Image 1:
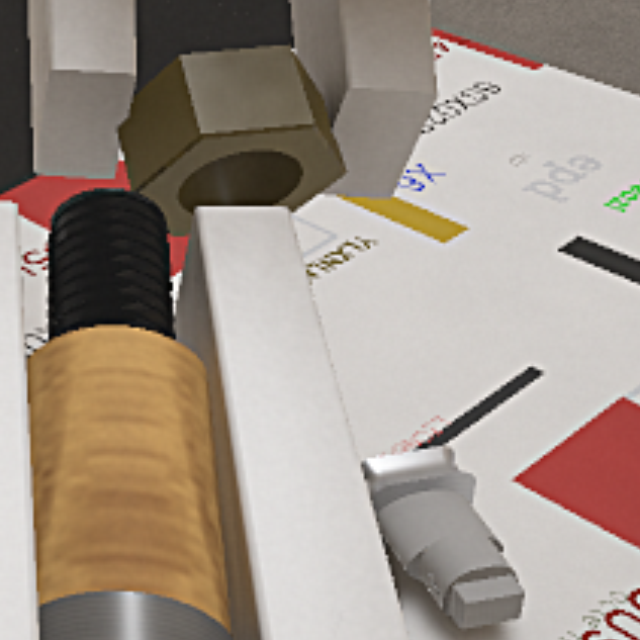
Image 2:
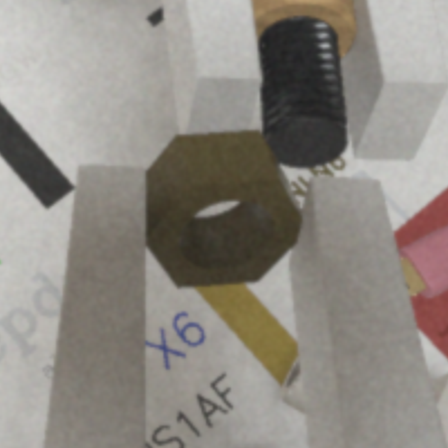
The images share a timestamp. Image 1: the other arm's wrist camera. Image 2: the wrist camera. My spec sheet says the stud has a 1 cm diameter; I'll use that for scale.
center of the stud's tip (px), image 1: (107, 225)
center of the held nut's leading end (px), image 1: (239, 185)
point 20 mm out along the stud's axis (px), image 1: (102, 68)
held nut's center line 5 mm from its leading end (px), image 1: (226, 137)
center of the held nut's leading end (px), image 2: (208, 183)
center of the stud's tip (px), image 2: (306, 145)
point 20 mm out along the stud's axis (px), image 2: (319, 294)
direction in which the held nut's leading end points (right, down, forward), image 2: [-0.08, -0.67, 0.74]
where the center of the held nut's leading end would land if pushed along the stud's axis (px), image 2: (207, 141)
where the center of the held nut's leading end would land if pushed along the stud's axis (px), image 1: (245, 236)

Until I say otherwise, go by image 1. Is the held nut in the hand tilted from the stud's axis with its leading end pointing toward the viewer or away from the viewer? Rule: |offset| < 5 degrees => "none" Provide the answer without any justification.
away

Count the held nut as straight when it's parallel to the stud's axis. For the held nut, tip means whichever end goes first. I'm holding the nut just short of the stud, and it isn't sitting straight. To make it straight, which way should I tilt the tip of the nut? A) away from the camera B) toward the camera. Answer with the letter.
B

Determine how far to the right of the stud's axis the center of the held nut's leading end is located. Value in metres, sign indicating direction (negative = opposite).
+0.0111

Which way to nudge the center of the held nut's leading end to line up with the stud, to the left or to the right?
left

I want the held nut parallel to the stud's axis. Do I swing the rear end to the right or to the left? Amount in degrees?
8.4 degrees right

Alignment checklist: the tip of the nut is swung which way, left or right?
right
